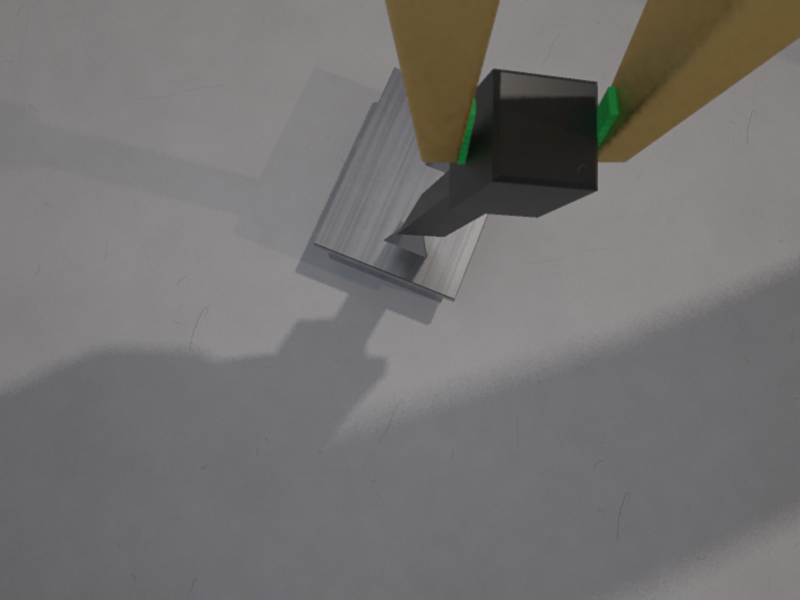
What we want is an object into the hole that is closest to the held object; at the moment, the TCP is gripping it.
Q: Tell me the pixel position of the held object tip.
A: x=420, y=222
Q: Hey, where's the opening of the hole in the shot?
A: x=410, y=237
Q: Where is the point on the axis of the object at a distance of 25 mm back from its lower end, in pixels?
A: x=445, y=204
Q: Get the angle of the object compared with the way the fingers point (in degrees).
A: 17
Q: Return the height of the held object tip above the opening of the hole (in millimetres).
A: 12
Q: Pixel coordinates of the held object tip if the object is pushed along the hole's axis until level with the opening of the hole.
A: x=418, y=234
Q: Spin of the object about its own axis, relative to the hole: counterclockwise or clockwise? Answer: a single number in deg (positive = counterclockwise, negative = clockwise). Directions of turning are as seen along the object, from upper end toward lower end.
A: +22
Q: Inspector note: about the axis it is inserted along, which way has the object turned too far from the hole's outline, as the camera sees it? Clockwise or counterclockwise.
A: counterclockwise
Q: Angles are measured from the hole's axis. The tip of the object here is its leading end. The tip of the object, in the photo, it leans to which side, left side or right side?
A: left
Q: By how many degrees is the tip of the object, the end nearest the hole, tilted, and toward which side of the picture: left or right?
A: 12° to the left
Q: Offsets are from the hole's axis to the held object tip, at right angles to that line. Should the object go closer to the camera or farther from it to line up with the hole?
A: Closer
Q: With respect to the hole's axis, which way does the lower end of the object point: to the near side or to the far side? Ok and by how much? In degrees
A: 7° to the far side
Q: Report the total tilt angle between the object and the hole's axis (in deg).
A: 14
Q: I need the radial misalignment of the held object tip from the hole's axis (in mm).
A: 3
